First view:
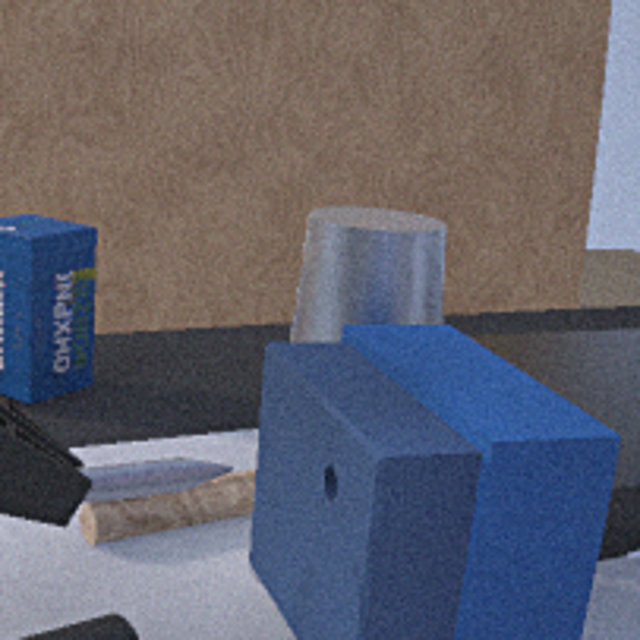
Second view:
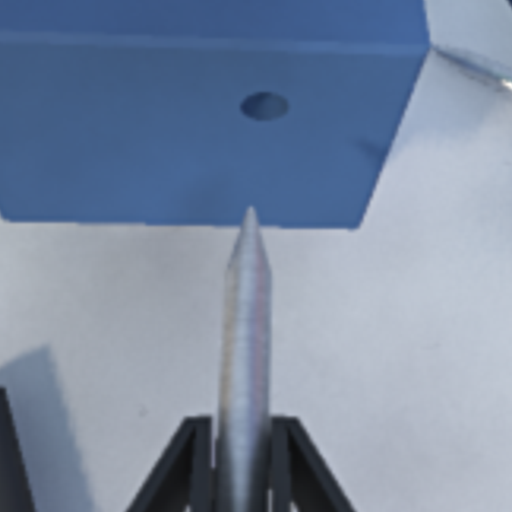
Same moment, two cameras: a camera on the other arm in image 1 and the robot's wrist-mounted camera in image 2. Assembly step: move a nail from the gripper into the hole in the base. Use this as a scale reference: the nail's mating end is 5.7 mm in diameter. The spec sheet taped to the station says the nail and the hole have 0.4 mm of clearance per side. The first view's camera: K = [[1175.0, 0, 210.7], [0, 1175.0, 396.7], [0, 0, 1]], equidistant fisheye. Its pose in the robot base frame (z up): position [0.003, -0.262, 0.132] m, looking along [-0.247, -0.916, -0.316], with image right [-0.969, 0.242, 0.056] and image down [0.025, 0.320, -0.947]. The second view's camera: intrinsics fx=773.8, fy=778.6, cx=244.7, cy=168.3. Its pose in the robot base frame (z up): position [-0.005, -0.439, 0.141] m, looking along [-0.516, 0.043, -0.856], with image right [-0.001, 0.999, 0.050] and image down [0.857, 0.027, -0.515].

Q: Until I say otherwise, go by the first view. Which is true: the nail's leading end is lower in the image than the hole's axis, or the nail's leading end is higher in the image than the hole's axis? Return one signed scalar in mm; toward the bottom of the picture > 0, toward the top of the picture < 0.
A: -3
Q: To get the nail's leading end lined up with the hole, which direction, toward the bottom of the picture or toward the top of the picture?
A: down
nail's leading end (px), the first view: (232, 468)
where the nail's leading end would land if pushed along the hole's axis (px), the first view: (328, 464)
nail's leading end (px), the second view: (251, 208)
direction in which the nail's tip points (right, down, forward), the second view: [0.04, -0.90, 0.44]
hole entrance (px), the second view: (264, 107)
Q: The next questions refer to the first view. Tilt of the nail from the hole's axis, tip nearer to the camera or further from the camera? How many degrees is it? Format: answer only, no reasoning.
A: nearer, 3.7 deg
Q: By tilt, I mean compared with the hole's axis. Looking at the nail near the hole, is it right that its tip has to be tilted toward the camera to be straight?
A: No
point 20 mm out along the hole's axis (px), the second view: (266, 244)
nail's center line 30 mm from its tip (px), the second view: (241, 483)
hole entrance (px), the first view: (330, 483)
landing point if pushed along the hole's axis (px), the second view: (250, 94)
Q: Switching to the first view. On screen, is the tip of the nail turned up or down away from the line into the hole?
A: up
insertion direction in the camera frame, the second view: [0.00, -0.86, 0.52]
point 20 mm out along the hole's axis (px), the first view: (214, 489)
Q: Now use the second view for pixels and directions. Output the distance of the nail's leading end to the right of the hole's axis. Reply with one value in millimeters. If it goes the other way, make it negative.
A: -2
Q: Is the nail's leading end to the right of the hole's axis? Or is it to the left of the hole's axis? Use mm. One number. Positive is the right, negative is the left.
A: -2
